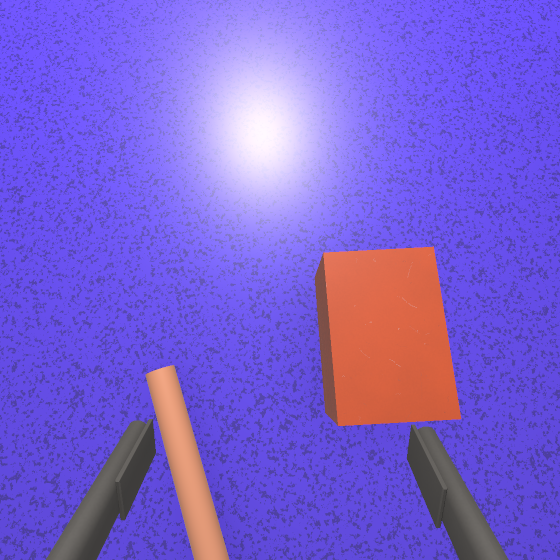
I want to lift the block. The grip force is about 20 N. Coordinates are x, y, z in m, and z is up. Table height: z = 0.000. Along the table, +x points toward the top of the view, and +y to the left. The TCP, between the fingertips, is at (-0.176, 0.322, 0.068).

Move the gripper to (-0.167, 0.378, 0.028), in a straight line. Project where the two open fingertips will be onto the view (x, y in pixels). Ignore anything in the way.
(79, 404) and (279, 408)

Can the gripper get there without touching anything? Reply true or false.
false
